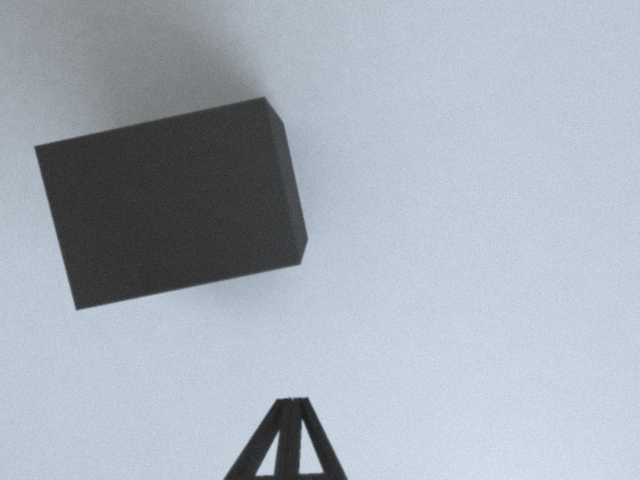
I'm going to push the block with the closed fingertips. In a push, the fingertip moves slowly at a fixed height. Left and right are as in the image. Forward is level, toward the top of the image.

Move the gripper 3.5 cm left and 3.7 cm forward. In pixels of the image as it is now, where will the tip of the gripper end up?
[136, 244]

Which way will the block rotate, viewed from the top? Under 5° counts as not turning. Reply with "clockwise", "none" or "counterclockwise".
clockwise

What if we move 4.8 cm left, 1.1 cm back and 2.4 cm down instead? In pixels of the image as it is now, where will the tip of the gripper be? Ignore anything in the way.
[122, 408]

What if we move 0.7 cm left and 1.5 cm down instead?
[268, 385]

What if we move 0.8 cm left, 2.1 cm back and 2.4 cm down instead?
[270, 445]

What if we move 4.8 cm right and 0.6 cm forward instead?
[507, 384]
